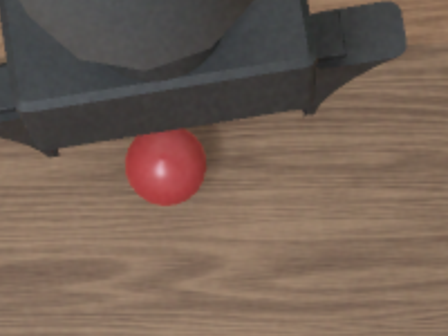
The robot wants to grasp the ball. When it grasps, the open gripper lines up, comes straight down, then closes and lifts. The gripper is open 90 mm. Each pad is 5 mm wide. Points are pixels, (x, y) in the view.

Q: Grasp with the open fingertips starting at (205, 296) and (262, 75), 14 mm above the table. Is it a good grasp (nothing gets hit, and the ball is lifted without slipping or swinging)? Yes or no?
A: No
